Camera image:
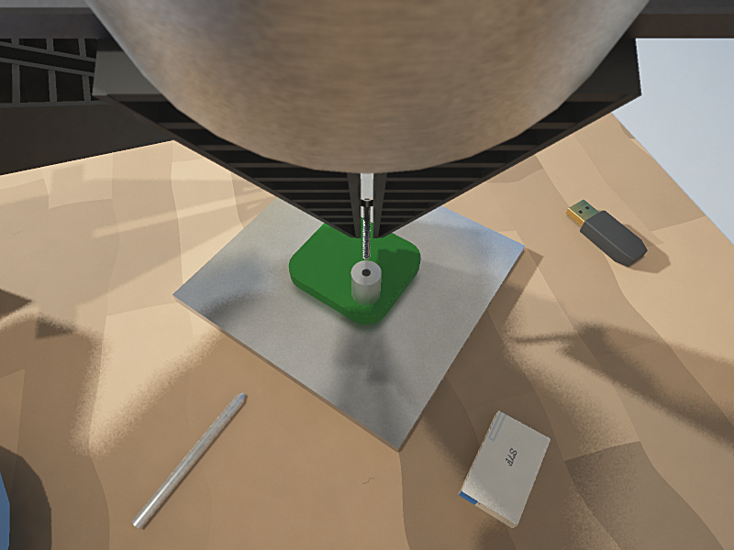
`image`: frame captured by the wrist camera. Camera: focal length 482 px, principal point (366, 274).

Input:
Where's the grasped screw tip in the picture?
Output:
(366, 257)

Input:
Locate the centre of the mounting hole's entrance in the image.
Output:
(366, 272)

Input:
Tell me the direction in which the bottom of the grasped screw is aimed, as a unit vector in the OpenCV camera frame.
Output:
[-0.01, 0.93, 0.38]

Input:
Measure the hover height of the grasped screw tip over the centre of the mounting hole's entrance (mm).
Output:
9.4 mm

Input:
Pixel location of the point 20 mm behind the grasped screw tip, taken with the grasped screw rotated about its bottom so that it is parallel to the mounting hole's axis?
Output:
(366, 226)

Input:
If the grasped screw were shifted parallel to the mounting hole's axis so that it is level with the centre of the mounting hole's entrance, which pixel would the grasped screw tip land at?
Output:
(366, 271)

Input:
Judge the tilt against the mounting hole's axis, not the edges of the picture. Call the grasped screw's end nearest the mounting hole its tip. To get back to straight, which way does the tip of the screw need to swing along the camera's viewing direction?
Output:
Away from the camera

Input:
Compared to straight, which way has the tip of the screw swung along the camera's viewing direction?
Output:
Toward the camera

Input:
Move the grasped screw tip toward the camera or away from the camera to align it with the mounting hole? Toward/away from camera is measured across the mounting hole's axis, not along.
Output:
Toward
